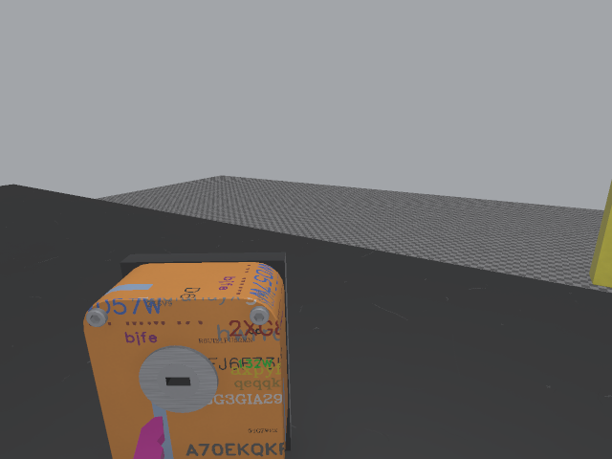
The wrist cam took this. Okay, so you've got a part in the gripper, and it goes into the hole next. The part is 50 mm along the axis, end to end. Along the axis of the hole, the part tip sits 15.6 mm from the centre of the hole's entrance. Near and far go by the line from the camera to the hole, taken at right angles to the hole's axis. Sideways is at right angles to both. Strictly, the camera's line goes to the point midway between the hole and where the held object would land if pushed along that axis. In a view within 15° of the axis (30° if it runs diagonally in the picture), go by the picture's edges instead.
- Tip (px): [158, 420]
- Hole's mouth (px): [178, 381]
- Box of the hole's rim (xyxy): [165, 376, 190, 385]
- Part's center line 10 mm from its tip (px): [151, 454]
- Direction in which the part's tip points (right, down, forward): [-0.20, -0.32, 0.93]
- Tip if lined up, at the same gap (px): [158, 422]
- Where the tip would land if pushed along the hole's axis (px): [178, 379]

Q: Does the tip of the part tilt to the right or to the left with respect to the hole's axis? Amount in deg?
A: 11° left

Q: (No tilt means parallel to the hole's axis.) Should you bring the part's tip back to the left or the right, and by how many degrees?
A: The right, 11°

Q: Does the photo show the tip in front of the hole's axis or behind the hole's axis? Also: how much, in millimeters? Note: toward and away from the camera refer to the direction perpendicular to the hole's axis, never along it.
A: 0.6 mm in front
